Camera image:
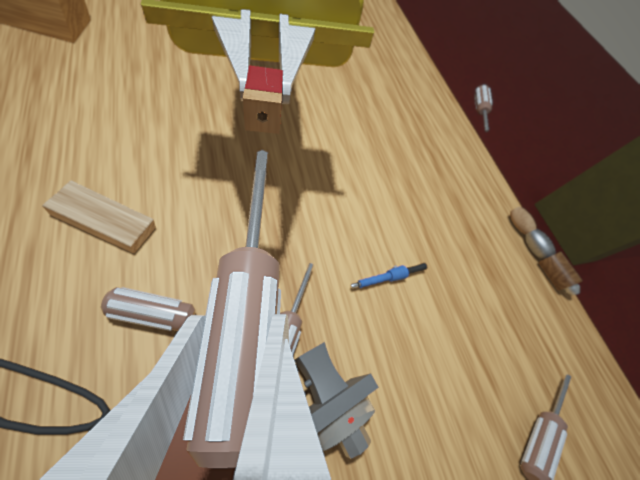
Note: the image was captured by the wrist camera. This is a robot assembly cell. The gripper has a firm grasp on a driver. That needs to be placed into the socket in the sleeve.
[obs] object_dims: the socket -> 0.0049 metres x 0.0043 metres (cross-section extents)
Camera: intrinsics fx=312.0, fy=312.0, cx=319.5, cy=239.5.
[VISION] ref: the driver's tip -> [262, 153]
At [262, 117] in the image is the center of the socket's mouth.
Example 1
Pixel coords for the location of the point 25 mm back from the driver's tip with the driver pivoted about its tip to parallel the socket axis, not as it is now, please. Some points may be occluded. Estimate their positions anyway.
[257, 206]
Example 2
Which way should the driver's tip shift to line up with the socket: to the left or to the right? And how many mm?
Left, 1.9 mm
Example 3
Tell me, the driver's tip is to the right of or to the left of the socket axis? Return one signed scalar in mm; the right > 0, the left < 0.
1.9
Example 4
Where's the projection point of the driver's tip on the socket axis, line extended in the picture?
[257, 159]
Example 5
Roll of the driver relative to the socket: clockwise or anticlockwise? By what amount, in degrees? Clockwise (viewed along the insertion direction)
Unclear from this view: probably between 1.0° anticlockwise and 30.0° anticlockwise. A closer look or another angle would help.
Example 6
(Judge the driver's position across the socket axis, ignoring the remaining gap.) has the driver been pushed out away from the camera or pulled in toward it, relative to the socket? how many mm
pulled in toward the camera, 3.7 mm
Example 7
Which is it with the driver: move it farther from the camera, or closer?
Move it farther from the camera, 3.7 mm.
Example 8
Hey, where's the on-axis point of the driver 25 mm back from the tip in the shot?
[256, 205]
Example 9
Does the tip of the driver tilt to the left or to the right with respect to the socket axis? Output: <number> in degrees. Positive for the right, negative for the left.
0.4
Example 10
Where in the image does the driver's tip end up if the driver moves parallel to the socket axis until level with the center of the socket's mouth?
[267, 110]
